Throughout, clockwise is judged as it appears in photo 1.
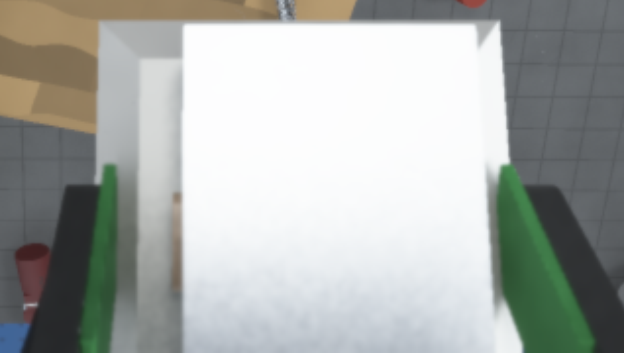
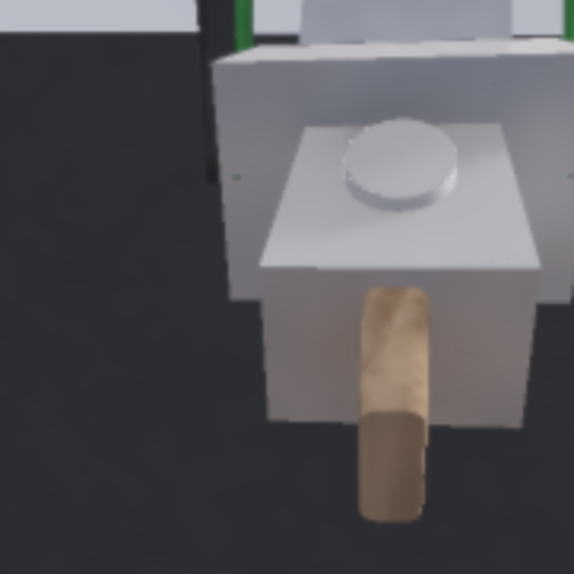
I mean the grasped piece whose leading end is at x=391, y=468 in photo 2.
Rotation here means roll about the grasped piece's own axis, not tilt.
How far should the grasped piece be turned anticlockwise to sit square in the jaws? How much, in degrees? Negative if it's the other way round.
0.0
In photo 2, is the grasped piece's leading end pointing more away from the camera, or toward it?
Toward
